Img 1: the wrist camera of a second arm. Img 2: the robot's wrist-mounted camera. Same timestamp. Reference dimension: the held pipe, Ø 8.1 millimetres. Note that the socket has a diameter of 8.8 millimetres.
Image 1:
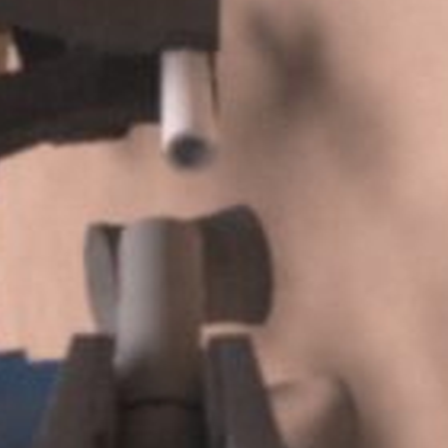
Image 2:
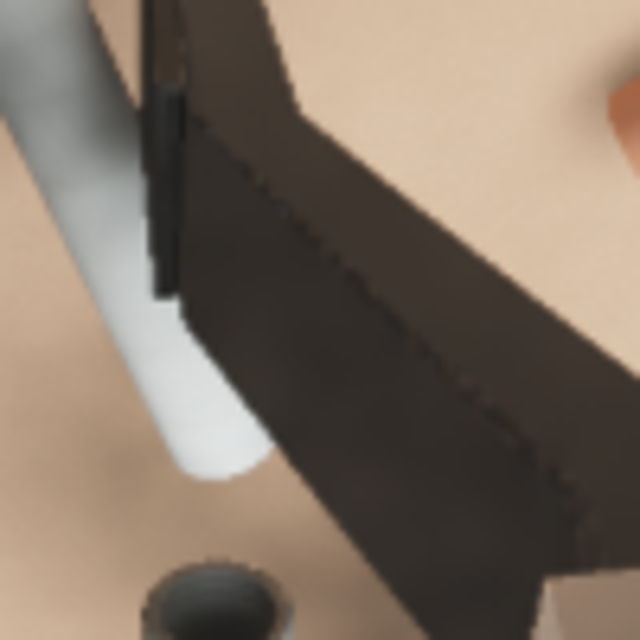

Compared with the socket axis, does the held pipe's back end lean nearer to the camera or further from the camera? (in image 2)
Nearer
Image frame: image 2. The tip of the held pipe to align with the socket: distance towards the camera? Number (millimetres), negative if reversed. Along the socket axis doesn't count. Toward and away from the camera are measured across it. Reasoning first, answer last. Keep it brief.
Image 2: tip at [225, 435], socket at [218, 612]
Image 1: tip at [190, 152], socket at [161, 236]
Let g be the gap along the axis, d the offset away from image 2's camera, and s the offset to the right in image 2
s ≈ -0.4 mm
In image 2 it looks 13.1 mm out along the axis: 0.63 g + 0.77 d = 13.1
In image 1 it looks 4.4 mm across the axis (right is positive): 0.99 d - 0.12 s = 4.4
Solving: g = 15.4 mm, d = 4.4 mm
Final answer: 4.4
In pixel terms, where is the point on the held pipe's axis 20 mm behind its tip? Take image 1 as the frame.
[186, 91]
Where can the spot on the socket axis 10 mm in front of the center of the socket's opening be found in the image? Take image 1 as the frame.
[161, 181]
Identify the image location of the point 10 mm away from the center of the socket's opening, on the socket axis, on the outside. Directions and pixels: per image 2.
[224, 527]
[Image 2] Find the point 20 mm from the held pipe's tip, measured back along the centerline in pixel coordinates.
[133, 247]
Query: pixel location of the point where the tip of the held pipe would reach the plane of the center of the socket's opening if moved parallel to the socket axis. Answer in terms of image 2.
[216, 569]
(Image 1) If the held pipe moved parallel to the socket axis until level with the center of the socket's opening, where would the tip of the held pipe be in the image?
[192, 236]
